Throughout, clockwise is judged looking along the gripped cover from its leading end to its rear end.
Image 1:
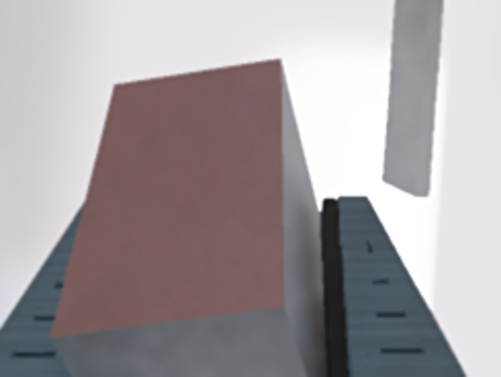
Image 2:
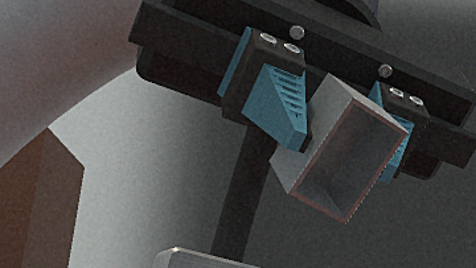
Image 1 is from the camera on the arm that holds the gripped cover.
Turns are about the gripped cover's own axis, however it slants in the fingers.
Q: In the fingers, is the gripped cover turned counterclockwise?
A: no
